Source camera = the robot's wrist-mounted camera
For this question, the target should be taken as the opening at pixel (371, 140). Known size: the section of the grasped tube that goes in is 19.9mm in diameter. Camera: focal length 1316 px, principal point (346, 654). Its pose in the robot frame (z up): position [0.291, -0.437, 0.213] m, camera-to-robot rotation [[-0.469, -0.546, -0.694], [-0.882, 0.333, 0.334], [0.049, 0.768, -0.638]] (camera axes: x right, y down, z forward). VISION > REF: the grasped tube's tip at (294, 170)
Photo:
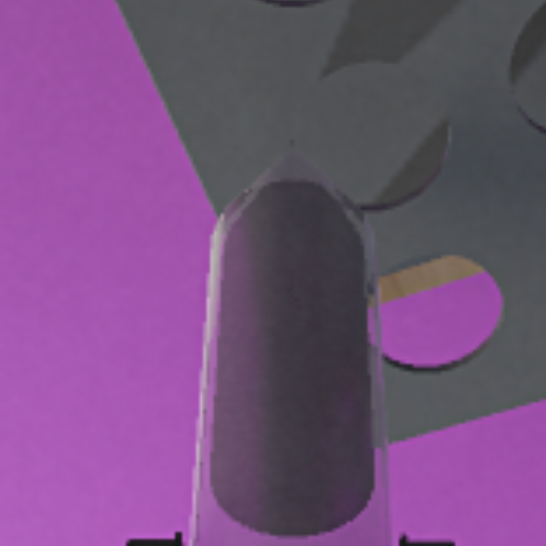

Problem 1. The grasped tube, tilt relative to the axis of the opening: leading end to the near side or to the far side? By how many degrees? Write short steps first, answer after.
If it were straight, the grasped tube would be seen about 30° from end-on
It's seen about 32° from end-on
Its back end leans 32 - 30 = 2° to the far side, so its leading end points to the near side
Answer: near side, 2°

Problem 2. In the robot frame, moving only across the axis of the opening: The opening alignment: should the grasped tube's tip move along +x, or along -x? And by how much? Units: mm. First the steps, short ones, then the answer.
Move right ≈ 10.1 mm, along [-0.41, -0.91, 0.00]
Move to the far side ≈ -1.0 mm, along [-0.91, 0.41, 0.00]
x: 10.1 × -0.41 + -1.0 × -0.91 = -3.2 mm
Answer: -x, 3.2 mm

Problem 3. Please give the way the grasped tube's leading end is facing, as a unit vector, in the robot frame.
[0.01, -0.04, -1.00]

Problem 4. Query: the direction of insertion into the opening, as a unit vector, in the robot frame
[0.00, 0.00, -1.00]

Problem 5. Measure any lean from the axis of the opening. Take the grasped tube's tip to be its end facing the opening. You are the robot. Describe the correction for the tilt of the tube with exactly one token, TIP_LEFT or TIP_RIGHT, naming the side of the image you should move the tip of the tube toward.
TIP_LEFT

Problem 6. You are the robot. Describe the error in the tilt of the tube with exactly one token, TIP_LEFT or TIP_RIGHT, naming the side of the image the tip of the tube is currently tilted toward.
TIP_RIGHT

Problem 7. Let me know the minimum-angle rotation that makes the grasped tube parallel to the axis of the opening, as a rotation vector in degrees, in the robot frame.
[2, 1, 0]
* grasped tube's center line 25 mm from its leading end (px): (293, 291)
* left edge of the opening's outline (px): (291, 147)
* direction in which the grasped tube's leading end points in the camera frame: [-0.02, -0.79, 0.61]
